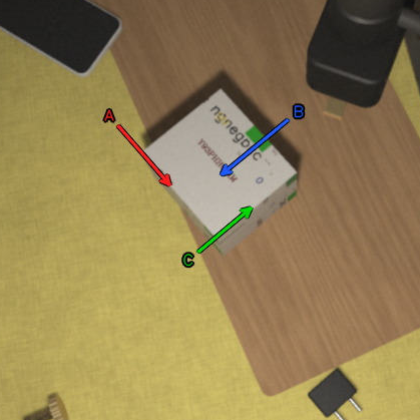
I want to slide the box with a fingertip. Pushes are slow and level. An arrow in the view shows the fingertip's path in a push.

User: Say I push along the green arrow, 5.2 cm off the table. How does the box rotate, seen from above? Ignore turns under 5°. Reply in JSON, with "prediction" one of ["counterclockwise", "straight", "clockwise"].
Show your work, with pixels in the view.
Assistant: The push goes from [198, 251] to [250, 208].
In the view, it goes mostly right.
The center of mass is at [221, 174]. Projected to the push's height, it's at [220, 170].
The push's line passes below the center of mass.
Pushing right, below the center of mass, turns it counterclockwise.
Answer: {"prediction": "counterclockwise"}
